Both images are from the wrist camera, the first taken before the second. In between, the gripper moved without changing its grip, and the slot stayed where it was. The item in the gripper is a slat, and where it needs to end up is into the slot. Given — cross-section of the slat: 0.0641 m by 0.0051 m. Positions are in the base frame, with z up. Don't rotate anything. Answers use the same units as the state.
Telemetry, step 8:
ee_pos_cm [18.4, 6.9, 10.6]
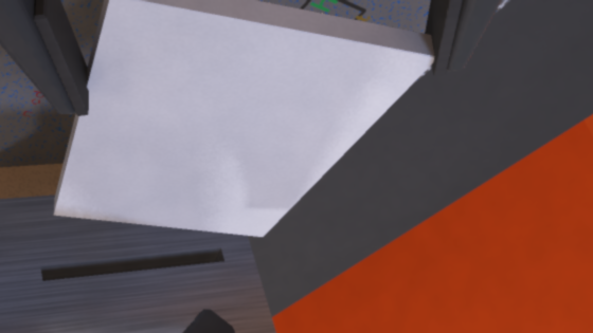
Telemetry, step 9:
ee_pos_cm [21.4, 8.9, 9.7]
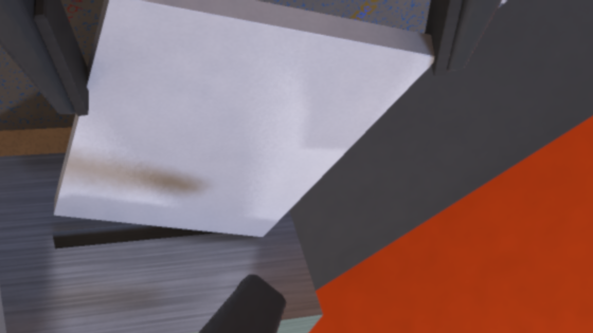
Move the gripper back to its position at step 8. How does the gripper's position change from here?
[-3.0, -2.0, 0.9]
